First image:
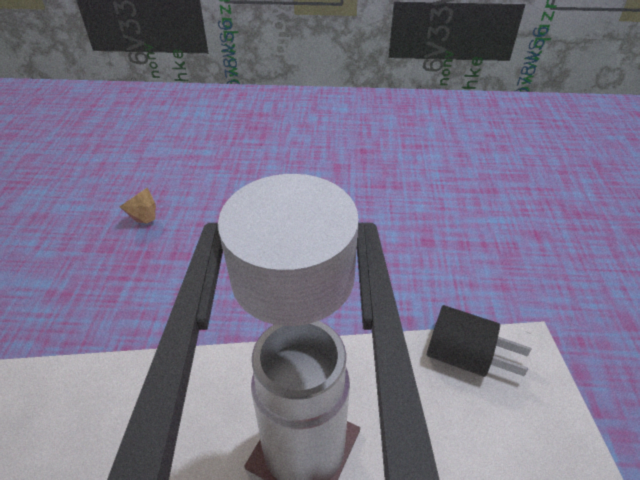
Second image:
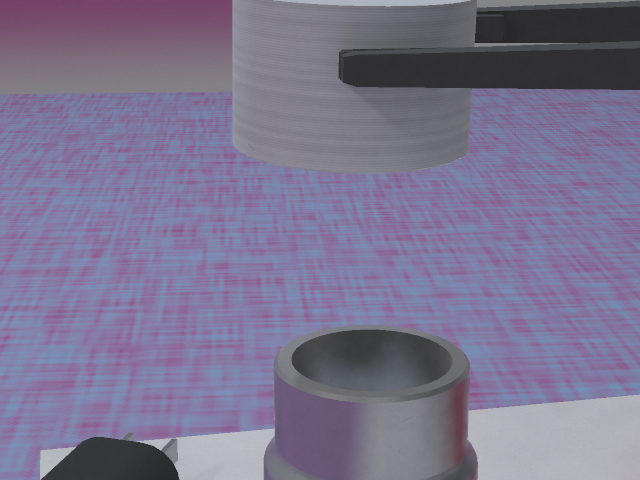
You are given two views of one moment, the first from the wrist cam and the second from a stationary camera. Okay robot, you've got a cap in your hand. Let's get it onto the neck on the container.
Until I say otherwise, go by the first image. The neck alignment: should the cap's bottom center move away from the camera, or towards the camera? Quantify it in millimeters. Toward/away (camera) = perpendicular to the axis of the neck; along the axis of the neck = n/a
towards, 4.2 mm
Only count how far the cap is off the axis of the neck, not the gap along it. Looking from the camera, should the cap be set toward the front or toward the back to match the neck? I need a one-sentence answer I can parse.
It should be set toward the front.
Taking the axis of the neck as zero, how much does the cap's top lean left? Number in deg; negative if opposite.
+0.8
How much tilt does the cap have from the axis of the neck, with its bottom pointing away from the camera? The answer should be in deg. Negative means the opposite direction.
+1.2
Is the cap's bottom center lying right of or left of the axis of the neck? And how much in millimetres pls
left, 0.5 mm
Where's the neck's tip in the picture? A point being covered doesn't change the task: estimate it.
(299, 354)
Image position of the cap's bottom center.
(293, 275)
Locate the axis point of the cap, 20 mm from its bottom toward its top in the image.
(289, 228)
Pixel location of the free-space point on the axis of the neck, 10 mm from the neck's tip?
(298, 338)
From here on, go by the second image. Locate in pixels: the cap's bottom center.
(350, 144)
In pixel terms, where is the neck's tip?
(371, 358)
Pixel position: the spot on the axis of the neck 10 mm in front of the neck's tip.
(372, 303)
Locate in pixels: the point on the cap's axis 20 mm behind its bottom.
(354, 19)
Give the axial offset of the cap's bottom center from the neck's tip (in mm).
37.5 mm
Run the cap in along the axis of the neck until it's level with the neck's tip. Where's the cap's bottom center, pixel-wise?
(348, 361)
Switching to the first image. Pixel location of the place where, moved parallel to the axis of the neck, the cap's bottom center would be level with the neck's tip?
(297, 344)
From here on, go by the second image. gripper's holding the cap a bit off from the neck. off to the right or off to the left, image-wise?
to the left
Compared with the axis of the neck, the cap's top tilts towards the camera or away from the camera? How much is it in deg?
towards, 0.5°
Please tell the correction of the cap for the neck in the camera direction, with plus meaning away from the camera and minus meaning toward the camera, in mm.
+1.5 mm
